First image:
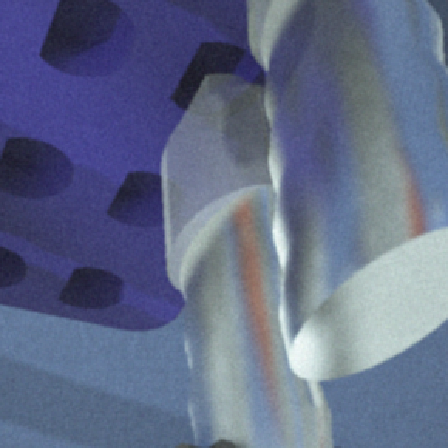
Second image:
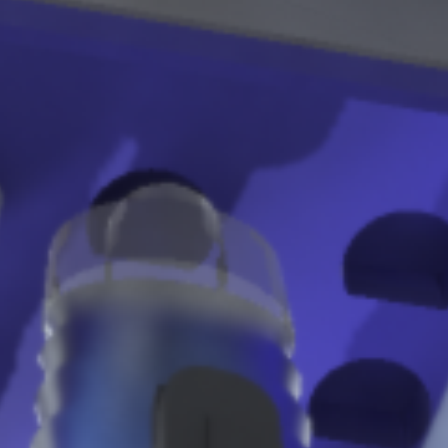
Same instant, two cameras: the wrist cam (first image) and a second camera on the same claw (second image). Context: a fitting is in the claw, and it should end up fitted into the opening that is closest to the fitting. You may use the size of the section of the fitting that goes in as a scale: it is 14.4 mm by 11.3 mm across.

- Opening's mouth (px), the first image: (214, 81)
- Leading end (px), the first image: (216, 104)
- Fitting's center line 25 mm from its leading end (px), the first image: (231, 232)
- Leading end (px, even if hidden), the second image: (164, 235)
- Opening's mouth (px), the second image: (151, 227)
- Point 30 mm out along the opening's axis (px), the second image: (149, 352)
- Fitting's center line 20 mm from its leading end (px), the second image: (167, 303)
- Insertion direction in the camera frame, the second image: [-0.01, -0.36, 0.93]
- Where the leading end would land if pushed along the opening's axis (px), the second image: (164, 222)
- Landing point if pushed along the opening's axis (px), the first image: (216, 89)

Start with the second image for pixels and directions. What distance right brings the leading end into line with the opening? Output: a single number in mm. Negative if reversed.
-1.7

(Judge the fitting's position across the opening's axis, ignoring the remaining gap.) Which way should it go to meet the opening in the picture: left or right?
Left

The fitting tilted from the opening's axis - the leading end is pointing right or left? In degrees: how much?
1 deg left

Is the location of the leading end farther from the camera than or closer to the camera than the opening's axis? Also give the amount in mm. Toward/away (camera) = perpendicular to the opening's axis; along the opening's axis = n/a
0.7 mm closer

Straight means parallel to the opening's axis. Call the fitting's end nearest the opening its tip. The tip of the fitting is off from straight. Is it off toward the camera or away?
away

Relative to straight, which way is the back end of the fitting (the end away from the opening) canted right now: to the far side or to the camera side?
Camera side
